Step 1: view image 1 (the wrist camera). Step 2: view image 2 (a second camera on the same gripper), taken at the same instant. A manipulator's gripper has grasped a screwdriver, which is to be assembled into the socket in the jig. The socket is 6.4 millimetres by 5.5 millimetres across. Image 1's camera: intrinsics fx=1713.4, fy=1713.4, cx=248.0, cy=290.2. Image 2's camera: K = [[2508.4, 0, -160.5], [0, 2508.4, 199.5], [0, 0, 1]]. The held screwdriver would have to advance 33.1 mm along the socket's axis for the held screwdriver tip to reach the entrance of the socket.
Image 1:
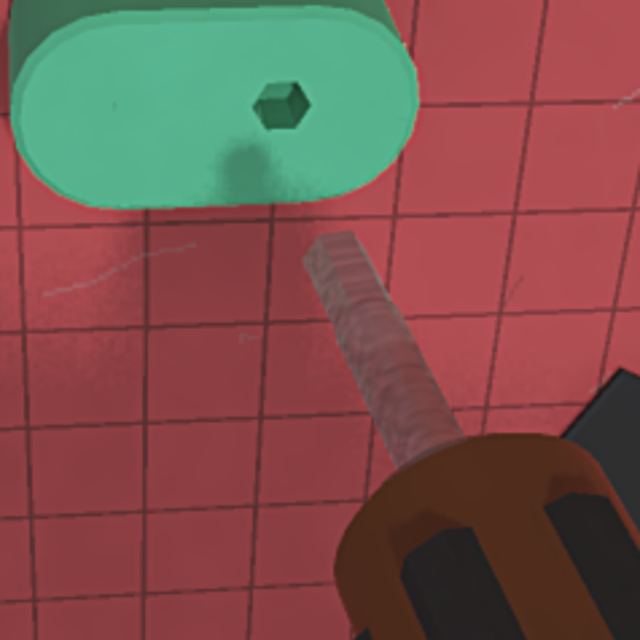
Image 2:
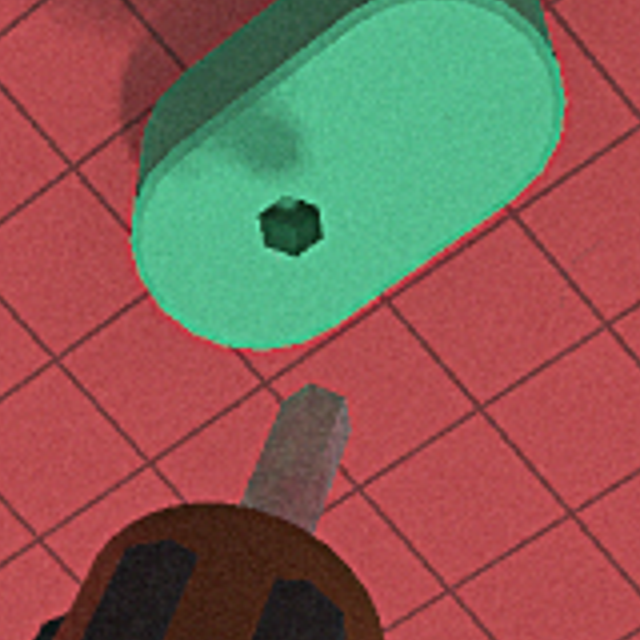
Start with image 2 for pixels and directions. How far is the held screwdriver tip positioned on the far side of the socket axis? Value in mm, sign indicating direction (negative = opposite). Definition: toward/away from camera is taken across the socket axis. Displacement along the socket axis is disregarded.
2.1
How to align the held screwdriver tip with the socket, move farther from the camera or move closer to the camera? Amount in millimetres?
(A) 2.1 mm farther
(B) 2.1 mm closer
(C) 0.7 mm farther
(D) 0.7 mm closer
B
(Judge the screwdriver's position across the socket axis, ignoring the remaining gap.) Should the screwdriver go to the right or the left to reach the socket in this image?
The left
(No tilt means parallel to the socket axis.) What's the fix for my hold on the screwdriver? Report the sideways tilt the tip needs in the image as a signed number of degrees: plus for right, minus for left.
-11°
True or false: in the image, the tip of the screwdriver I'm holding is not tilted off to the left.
True
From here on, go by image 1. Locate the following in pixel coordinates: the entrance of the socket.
(281, 106)
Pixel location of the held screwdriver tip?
(332, 252)
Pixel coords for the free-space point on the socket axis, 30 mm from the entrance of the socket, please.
(327, 261)
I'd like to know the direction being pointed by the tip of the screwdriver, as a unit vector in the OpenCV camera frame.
[-0.27, -0.63, 0.73]
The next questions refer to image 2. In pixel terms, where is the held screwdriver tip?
(317, 413)
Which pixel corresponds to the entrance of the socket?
(290, 226)
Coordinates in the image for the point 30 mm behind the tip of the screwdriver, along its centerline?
(241, 609)
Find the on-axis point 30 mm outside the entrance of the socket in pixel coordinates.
(292, 372)
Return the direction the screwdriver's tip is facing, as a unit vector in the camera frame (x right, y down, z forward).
[0.34, -0.38, 0.86]
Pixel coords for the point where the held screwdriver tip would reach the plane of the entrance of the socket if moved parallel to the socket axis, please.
(313, 247)
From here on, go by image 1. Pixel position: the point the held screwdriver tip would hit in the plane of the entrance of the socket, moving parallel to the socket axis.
(280, 81)
